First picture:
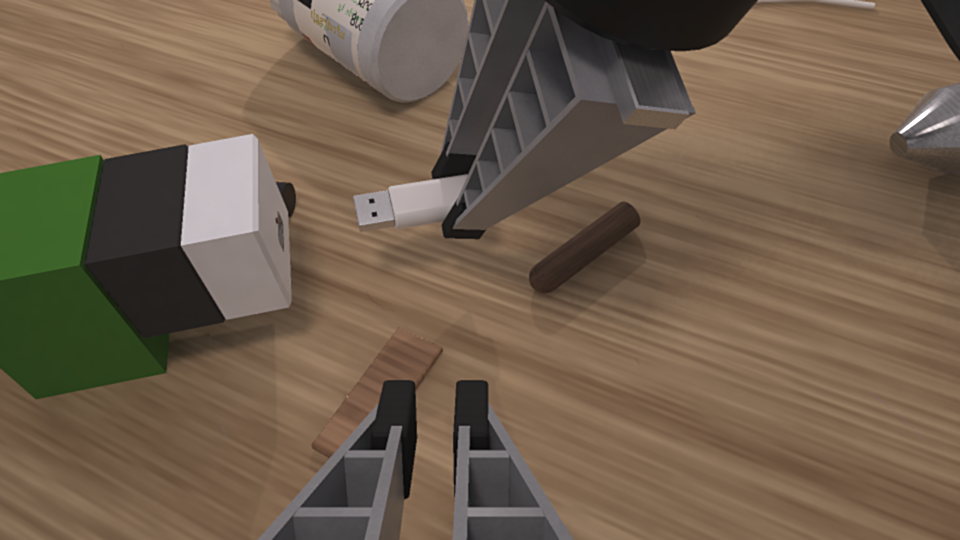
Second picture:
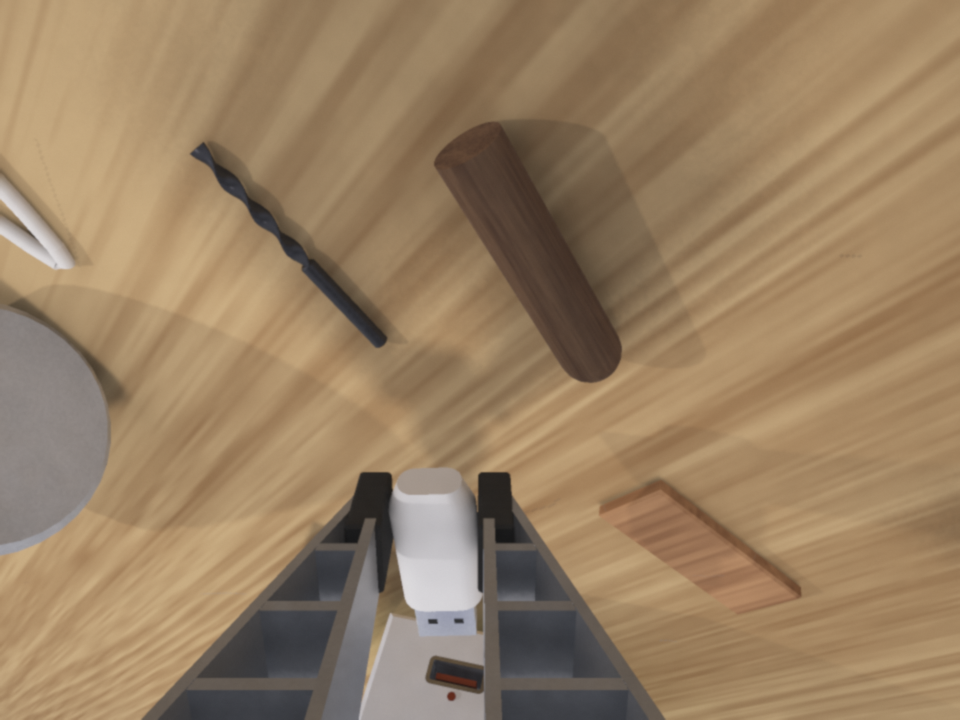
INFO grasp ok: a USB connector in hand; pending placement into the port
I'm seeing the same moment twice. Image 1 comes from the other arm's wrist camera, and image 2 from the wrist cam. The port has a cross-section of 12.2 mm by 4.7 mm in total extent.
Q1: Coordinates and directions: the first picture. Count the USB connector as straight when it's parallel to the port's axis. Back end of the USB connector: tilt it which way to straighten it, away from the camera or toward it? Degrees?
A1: Toward the camera, 6°

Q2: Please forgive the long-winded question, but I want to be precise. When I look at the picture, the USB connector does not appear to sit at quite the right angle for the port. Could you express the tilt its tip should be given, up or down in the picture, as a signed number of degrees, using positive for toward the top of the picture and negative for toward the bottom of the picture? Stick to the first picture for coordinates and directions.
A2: -2°

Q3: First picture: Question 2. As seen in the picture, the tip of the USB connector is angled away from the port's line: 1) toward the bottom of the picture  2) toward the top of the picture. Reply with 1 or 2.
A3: 2

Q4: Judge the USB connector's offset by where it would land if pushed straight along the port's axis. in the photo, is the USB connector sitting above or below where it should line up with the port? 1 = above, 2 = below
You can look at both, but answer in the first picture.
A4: 1
